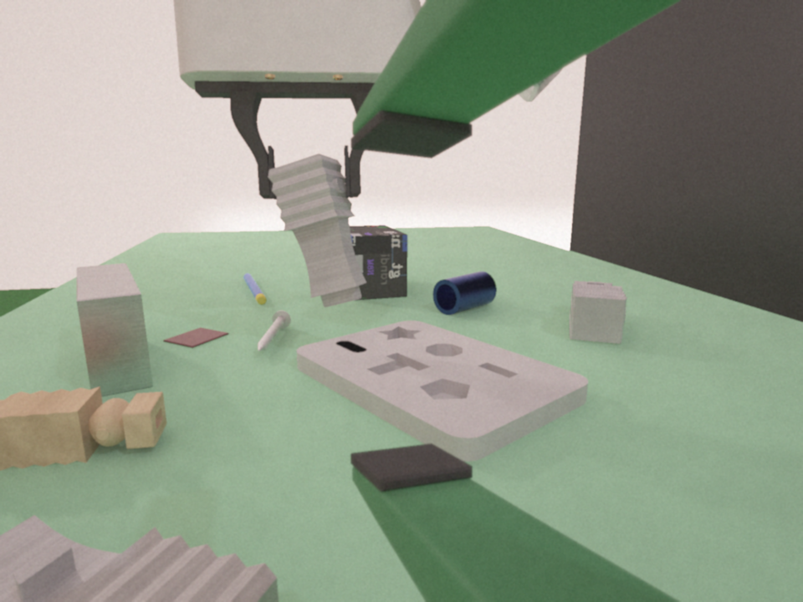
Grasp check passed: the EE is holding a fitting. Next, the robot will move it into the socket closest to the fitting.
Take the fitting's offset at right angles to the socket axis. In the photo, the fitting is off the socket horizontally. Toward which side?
The left side

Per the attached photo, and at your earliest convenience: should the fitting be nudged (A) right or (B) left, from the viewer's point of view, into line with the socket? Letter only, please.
A

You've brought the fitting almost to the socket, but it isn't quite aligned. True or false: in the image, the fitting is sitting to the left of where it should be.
True

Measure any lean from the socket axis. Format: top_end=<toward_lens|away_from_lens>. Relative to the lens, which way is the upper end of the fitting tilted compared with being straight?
top_end=away_from_lens

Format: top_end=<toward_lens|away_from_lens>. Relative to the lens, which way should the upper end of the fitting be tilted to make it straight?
top_end=toward_lens

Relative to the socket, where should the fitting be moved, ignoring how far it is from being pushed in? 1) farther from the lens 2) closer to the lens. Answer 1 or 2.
2

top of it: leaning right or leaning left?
left

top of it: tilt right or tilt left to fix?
right

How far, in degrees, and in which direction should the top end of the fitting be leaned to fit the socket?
14° to the right
